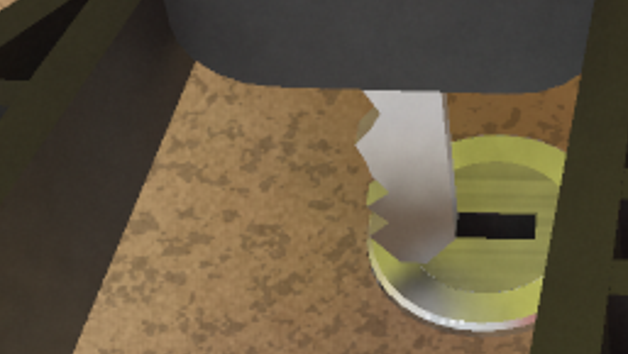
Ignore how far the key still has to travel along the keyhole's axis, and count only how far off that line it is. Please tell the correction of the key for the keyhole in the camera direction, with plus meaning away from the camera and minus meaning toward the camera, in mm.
+2.8 mm
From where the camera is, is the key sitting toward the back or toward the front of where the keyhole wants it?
front
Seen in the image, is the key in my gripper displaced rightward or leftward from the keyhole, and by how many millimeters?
Leftward, 5.7 mm
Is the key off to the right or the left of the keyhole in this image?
The left
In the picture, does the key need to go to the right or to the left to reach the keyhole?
It needs to go to the right.
